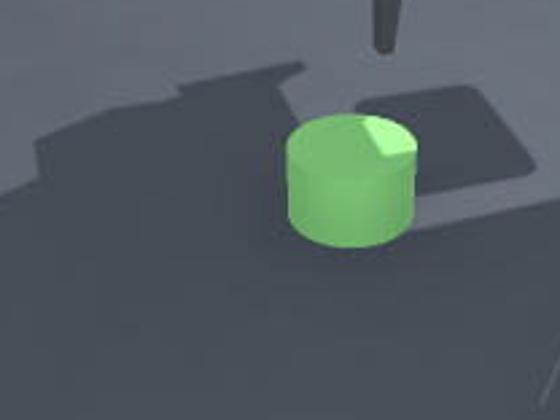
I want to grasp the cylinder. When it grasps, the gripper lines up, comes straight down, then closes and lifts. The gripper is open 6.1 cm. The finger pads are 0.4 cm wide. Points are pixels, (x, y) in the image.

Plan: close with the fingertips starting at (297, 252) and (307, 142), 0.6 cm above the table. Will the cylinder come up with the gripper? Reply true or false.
false
